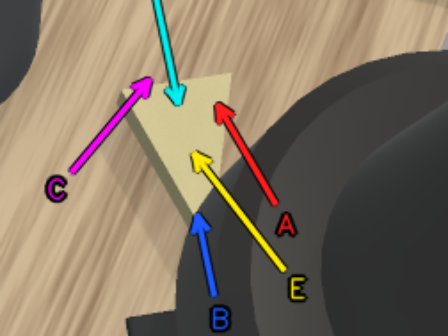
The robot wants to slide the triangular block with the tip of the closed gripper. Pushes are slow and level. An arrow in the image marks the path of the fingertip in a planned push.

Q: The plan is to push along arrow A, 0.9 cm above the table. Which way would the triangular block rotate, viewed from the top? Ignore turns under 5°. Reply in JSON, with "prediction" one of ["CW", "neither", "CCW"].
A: {"prediction": "CCW"}
